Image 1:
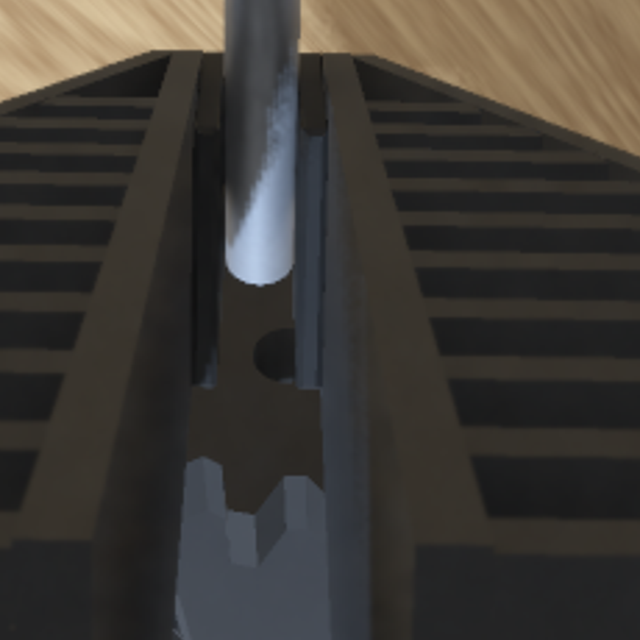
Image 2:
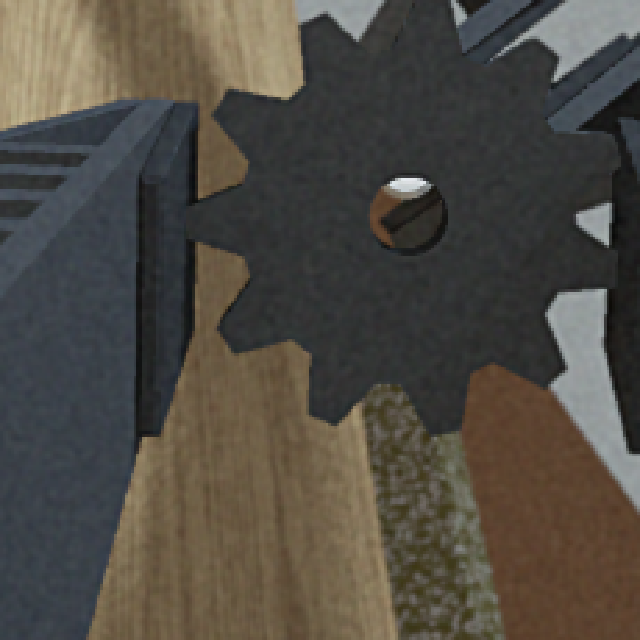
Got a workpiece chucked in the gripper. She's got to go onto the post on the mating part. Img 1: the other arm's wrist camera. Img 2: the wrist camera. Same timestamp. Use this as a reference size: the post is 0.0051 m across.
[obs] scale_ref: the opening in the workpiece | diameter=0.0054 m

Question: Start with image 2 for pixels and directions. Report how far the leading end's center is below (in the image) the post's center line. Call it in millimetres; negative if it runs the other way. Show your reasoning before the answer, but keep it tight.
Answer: Leading end at (404, 210), post at (406, 166)
Gap along the axis ≈ 14.1 mm
Pushed straight on, it lands at (404, 202)
Its miss has a component of 35.9 px down in the image
Scale that way ≈ 12.76 px/mm
Offset = 35.9 / 12.76 = 2.8 mm
Answer: 2.8
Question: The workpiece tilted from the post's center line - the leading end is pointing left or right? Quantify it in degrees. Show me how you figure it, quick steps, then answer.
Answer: Leading end at (404, 210)
10 mm back along its center line: (410, 219)
If it were straight, that would be at (404, 217)
The difference has a component of 6.3 px right
At about 14.85 px/mm, that's 6.3 / 14.85 = 0.4 mm
Its tail end leans asin(0.4 / 10) = 2° that way, so its leading end points left
Answer: 2 deg left
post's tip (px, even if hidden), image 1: (259, 262)
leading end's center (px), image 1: (286, 355)
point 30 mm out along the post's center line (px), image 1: (258, 484)
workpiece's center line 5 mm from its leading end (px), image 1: (287, 392)
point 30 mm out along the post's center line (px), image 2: (405, 178)
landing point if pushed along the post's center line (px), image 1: (288, 244)
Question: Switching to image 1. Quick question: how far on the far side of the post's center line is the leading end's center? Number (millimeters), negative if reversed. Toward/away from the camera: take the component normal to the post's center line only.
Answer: 1.8
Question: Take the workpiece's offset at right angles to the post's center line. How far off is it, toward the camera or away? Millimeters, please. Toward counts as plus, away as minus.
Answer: -1.8 mm
